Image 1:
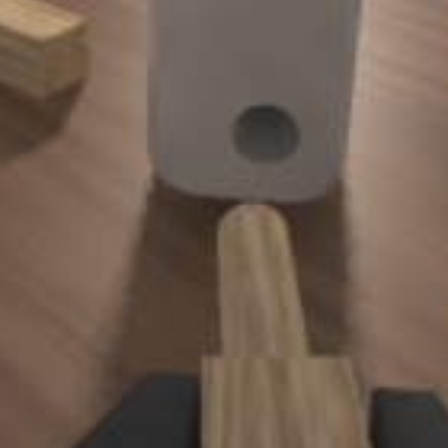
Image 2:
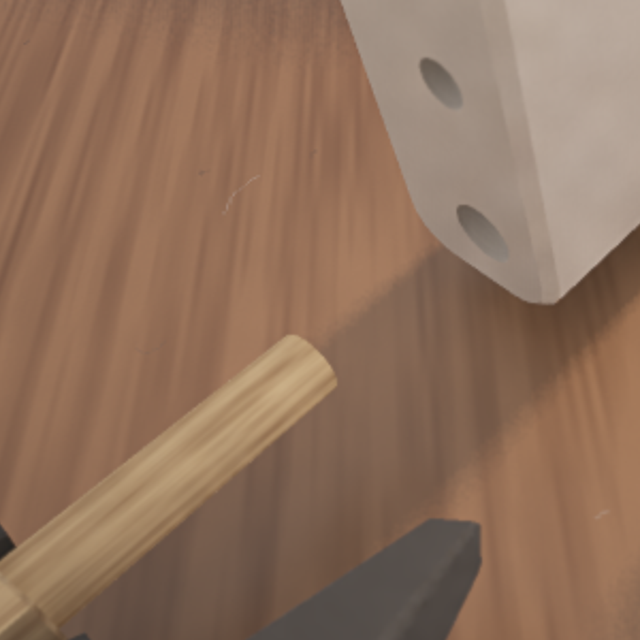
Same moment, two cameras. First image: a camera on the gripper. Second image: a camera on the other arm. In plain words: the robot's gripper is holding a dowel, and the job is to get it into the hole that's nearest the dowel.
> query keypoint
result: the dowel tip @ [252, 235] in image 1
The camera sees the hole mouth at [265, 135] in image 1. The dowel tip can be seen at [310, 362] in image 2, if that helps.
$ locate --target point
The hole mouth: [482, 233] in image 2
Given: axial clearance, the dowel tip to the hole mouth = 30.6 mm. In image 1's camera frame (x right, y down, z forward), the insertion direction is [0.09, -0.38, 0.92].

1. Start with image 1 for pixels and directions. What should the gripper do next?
Tilt the dowel's tail end 6° left and 8° away from the camera, pivoting on its tip. Shift the dowel 2.1 mm away from the camera. Then guide it straight in.
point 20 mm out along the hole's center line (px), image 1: [258, 204]
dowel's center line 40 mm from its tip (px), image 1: [274, 430]
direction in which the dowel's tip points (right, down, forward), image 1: [-0.03, -0.25, 0.97]
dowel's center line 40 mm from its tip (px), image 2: [5, 615]
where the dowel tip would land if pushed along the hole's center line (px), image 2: [478, 223]
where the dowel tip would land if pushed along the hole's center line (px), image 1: [264, 123]
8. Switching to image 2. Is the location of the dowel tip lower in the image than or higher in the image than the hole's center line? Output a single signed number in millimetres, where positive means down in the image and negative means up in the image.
-1.6
